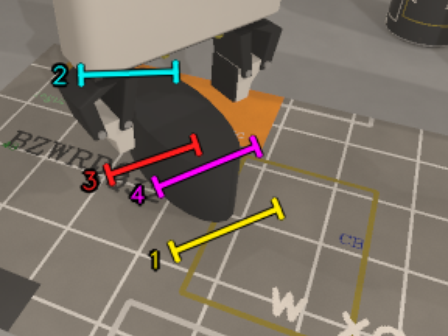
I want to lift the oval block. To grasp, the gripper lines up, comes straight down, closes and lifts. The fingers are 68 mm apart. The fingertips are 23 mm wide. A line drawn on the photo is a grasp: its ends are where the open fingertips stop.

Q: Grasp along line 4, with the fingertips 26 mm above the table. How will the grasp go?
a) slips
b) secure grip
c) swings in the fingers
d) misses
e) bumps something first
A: b
